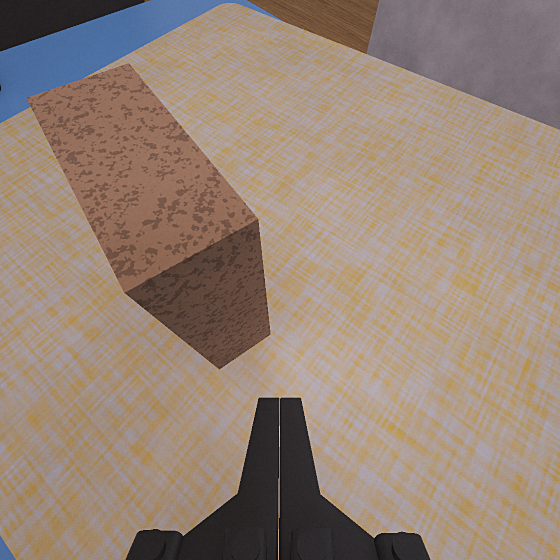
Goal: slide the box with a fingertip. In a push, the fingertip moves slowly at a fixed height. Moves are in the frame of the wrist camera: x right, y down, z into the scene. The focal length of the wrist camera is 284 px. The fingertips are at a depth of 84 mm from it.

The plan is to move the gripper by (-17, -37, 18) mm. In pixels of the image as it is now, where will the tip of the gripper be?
(231, 289)

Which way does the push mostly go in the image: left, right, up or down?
up

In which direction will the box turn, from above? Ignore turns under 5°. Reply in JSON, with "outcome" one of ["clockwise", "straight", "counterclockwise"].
{"outcome": "counterclockwise"}

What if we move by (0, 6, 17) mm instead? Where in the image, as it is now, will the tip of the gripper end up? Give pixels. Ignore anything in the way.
(279, 412)
